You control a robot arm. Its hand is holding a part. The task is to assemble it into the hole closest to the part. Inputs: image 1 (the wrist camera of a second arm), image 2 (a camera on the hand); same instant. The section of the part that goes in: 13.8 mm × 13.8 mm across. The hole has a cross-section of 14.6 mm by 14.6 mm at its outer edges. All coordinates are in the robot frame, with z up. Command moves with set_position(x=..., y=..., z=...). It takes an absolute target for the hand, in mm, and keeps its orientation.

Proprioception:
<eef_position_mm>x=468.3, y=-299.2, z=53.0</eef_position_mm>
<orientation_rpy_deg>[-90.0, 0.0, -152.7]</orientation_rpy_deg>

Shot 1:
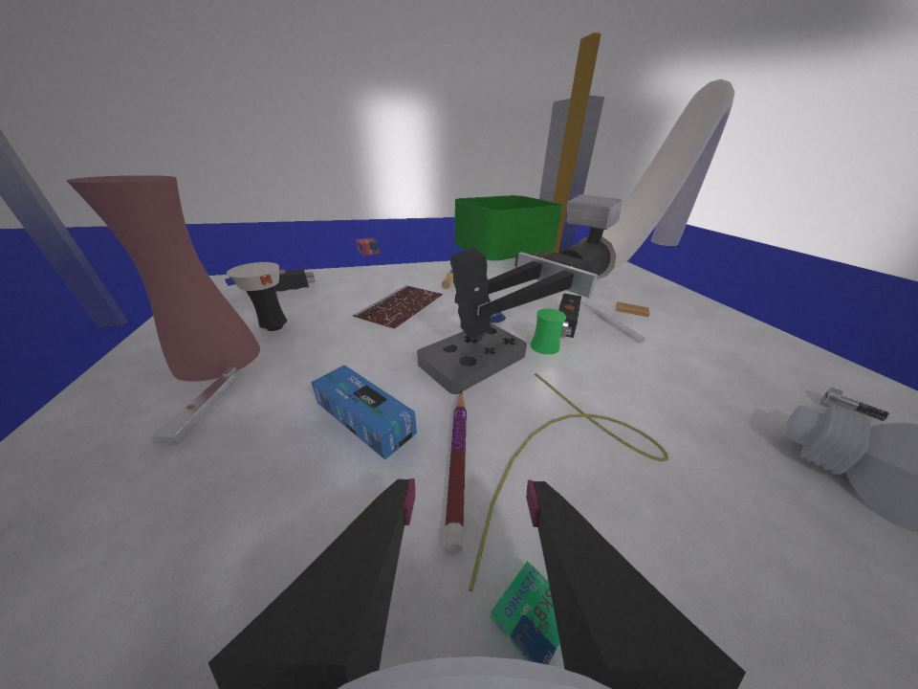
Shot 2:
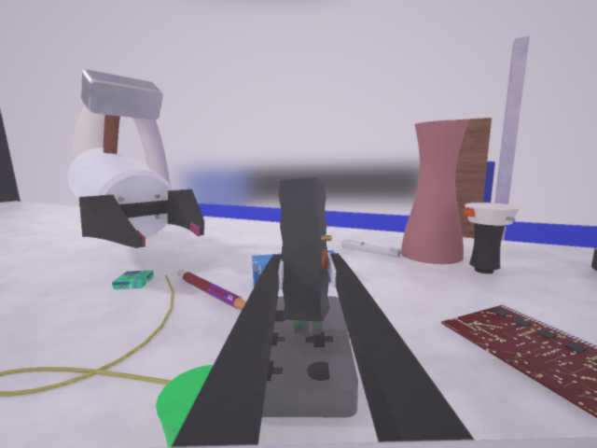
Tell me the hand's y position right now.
-299.2
